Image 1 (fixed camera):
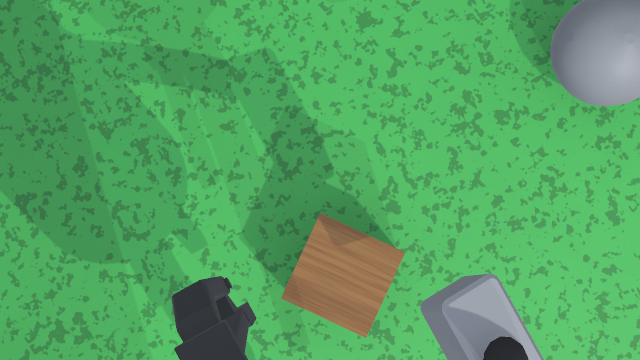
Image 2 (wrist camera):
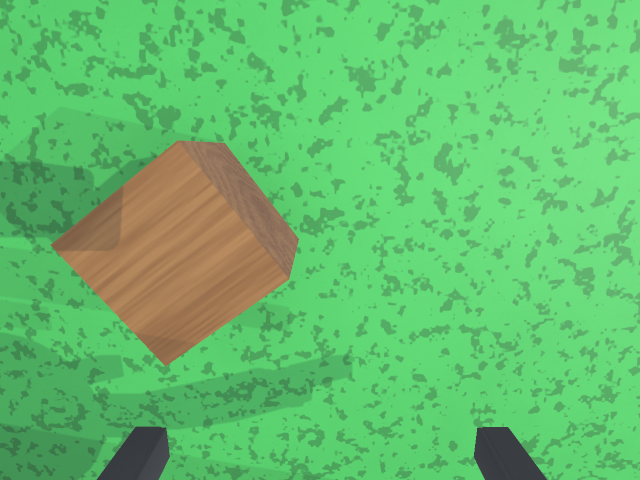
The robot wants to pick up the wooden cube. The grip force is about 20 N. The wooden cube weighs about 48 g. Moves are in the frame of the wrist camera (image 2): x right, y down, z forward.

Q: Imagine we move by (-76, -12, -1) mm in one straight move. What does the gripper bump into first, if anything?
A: Nothing

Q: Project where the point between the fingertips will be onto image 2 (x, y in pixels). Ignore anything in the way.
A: (36, 399)

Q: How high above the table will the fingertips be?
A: 49 mm

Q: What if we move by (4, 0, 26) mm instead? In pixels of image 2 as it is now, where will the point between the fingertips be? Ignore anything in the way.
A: (332, 399)

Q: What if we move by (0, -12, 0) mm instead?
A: (321, 396)
